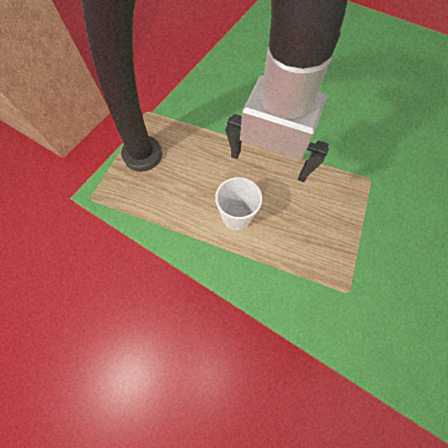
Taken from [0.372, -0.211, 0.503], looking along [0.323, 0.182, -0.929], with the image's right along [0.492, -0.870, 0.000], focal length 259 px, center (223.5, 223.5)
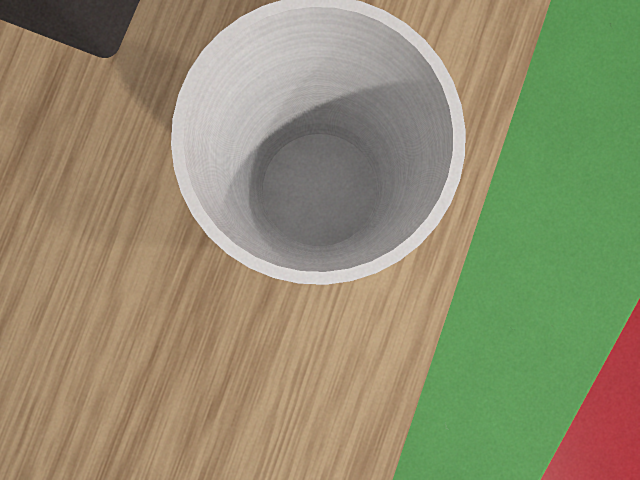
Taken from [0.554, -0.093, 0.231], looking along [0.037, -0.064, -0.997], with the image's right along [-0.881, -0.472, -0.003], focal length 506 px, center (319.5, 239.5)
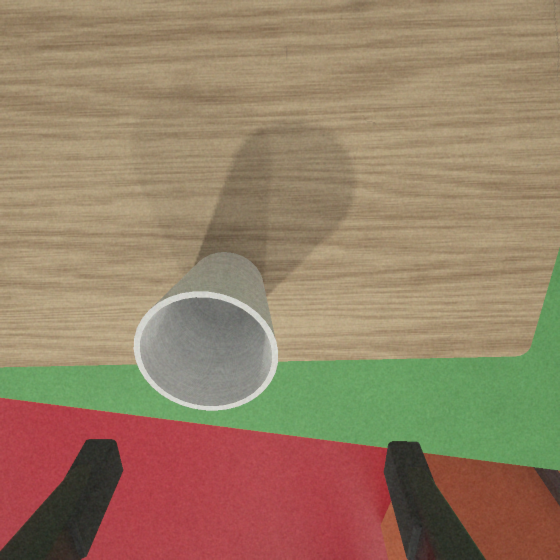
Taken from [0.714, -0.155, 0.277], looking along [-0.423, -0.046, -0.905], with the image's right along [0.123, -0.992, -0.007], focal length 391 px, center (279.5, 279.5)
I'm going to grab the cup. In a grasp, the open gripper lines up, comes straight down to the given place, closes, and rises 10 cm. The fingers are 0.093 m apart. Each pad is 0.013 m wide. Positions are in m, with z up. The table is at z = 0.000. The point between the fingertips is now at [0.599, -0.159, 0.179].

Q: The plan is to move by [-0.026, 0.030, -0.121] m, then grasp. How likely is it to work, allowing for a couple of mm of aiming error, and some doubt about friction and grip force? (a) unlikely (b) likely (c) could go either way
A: b

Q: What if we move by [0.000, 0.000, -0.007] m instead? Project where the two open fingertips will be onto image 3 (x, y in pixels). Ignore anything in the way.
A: [127, 440] and [381, 442]

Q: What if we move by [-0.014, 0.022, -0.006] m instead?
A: [69, 464] and [315, 466]

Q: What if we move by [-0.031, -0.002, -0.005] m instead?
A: [134, 500] and [368, 501]

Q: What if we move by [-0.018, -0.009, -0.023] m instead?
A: [165, 441] and [383, 443]
